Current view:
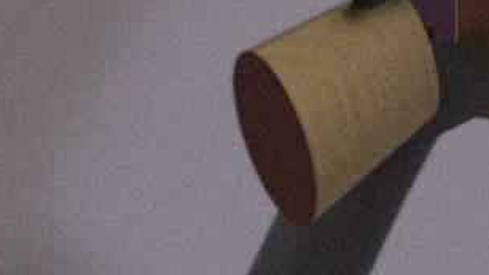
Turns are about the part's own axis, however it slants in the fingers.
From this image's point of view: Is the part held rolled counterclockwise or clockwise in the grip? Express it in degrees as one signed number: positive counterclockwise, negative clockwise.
19

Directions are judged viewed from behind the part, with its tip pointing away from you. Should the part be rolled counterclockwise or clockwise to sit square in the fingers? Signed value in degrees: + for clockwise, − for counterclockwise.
-19

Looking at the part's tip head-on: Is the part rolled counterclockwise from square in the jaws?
yes

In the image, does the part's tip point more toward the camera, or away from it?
toward

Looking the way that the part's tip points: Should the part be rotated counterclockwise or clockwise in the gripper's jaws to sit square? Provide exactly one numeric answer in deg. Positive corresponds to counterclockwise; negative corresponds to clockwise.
19
